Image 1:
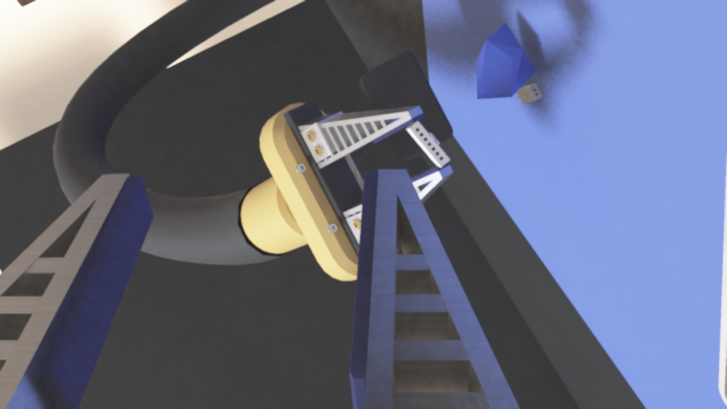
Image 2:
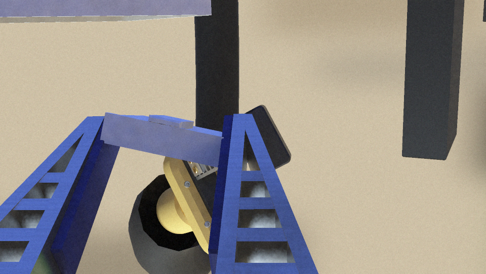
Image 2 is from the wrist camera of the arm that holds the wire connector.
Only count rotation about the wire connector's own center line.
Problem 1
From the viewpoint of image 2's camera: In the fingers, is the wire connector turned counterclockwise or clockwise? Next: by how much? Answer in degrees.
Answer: 13° clockwise
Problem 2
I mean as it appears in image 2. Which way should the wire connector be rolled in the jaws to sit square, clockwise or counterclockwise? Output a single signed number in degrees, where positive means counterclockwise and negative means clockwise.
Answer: 13
